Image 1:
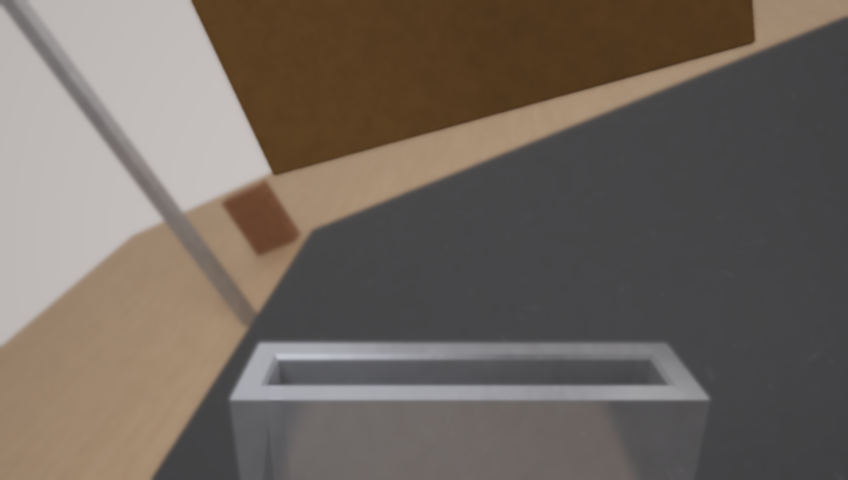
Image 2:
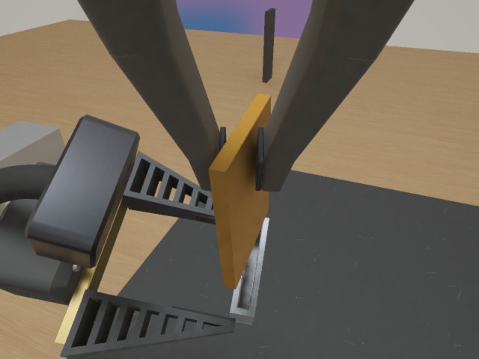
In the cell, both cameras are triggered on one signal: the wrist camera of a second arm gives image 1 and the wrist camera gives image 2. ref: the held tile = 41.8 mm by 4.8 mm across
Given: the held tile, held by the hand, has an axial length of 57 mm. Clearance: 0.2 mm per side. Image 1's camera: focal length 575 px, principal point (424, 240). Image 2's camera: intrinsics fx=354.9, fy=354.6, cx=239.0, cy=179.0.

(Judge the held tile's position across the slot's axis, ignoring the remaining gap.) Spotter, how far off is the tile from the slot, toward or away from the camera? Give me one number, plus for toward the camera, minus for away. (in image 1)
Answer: +2 mm
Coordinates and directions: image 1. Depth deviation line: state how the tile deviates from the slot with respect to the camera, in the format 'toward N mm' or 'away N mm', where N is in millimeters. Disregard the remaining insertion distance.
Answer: toward 2 mm
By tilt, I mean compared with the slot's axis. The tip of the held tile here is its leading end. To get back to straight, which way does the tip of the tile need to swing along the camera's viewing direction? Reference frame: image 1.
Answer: Toward the camera
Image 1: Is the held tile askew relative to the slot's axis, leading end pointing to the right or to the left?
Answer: Right
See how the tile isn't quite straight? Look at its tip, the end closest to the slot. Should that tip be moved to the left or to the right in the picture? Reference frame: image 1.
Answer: Left
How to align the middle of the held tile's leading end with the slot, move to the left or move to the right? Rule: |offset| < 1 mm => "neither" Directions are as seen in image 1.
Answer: Left
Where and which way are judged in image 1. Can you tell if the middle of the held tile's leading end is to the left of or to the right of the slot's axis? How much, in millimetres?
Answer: Right, 1 mm
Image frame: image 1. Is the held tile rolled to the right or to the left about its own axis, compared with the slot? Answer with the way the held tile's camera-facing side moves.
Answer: Left
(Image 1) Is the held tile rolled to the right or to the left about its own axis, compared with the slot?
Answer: Left
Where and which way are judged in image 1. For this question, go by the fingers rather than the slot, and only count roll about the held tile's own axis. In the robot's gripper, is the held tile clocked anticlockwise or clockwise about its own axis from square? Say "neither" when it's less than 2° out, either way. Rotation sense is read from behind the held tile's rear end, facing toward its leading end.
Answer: Clockwise
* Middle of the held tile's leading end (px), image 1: (488, 109)
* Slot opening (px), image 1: (466, 369)
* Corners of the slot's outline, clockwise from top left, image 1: (277, 356), (651, 356), (669, 383), (265, 383)
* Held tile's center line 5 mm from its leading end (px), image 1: (472, 54)
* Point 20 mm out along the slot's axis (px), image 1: (471, 191)
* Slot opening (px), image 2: (250, 262)
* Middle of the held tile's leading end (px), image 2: (248, 244)
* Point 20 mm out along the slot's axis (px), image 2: (252, 248)
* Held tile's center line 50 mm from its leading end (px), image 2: (244, 144)
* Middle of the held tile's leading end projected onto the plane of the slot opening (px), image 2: (246, 263)
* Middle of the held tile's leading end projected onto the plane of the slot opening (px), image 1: (478, 379)
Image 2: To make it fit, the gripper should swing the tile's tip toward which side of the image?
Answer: Left
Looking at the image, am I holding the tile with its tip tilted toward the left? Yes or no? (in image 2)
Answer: No
